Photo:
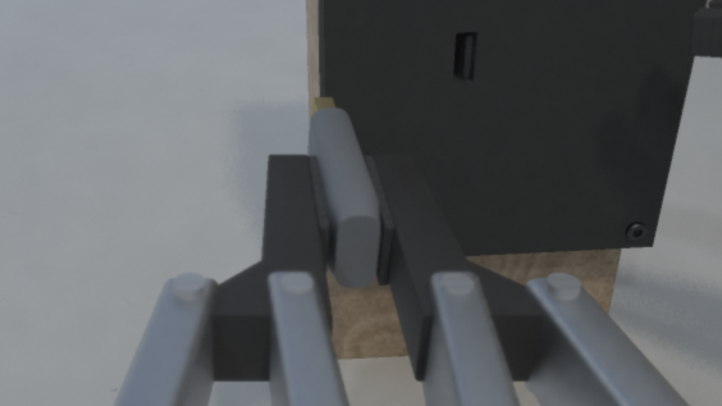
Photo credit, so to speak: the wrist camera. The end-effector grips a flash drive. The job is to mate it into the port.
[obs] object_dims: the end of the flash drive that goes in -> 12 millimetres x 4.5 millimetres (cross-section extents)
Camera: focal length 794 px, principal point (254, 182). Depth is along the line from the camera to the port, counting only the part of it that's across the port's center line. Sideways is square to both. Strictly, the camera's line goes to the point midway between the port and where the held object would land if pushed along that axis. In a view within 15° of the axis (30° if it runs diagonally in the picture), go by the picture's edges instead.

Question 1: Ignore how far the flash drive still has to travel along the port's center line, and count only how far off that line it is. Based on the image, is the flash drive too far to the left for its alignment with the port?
Yes
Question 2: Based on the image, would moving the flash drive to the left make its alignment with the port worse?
Yes
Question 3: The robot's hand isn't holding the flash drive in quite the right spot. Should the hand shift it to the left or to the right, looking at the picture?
It should shift it to the right.
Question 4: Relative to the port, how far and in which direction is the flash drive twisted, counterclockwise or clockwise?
It's twisted 4° clockwise.
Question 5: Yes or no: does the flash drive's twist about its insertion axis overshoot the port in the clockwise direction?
Yes
